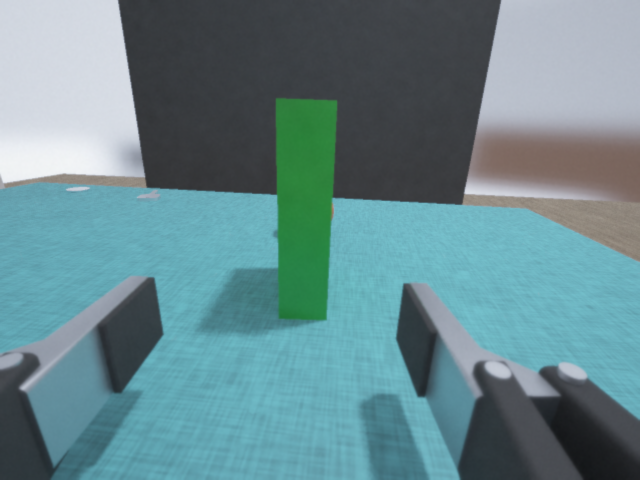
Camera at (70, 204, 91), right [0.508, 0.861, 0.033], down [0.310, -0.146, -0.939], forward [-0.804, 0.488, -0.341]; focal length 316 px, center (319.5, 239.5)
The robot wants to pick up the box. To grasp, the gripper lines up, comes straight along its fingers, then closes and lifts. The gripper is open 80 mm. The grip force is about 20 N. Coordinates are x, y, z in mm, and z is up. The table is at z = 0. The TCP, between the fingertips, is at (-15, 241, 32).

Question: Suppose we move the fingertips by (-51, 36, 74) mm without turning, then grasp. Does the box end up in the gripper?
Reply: Yes.
